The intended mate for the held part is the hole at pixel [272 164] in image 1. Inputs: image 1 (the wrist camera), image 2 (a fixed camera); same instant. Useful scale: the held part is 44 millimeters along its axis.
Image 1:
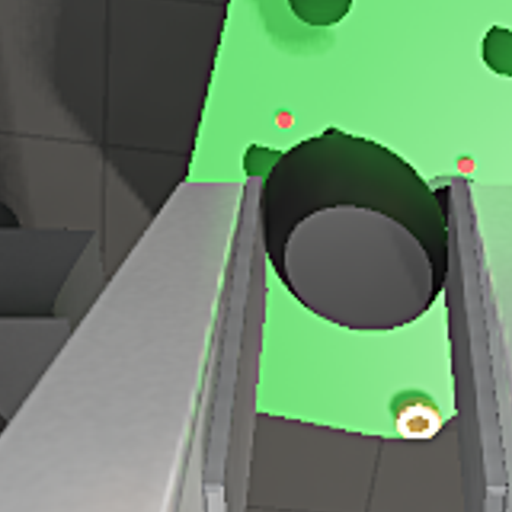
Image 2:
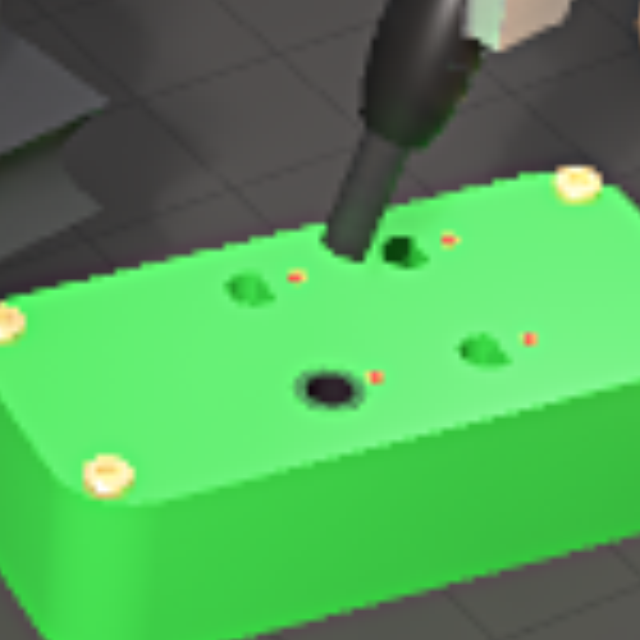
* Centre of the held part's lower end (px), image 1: (345, 152)
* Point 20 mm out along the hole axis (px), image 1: (260, 263)
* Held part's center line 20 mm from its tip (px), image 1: (350, 194)
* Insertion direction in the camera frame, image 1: [0.00, -0.57, 0.82]
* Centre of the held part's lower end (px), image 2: (344, 248)
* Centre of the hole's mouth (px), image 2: (252, 289)
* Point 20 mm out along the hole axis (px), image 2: (264, 163)
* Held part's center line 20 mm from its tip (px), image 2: (400, 112)
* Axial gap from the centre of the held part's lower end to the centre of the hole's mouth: 8.8 mm
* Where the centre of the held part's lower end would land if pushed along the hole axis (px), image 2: (338, 303)
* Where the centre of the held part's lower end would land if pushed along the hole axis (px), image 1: (346, 113)
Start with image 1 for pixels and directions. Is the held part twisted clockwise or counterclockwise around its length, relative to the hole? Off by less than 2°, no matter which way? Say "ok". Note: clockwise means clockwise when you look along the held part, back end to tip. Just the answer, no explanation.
Clockwise
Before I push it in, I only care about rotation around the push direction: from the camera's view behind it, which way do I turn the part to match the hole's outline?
Counterclockwise
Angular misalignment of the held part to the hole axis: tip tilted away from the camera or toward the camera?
Away
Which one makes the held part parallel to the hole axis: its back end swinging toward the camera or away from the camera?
Away
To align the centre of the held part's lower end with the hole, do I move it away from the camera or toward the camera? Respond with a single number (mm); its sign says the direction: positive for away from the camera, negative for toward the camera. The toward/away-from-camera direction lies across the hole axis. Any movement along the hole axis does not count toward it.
7.6
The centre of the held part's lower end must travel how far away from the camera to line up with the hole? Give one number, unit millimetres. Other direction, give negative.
7.6
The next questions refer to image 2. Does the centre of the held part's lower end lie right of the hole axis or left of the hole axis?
Right
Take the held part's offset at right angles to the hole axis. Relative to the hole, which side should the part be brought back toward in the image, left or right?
Left
